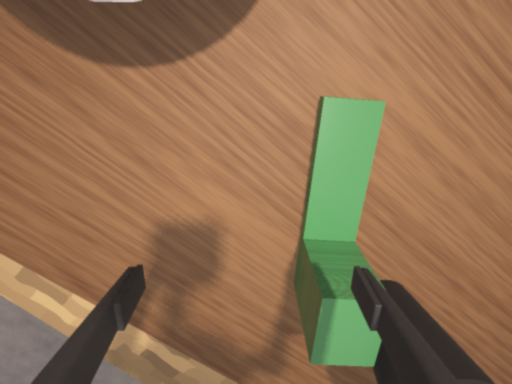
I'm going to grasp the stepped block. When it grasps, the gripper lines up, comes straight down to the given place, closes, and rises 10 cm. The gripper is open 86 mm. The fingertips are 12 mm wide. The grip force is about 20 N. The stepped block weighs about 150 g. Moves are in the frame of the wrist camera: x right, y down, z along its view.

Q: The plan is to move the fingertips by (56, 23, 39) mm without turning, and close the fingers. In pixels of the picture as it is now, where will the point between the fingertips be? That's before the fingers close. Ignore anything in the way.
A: (352, 297)

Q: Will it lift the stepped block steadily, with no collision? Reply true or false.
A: true
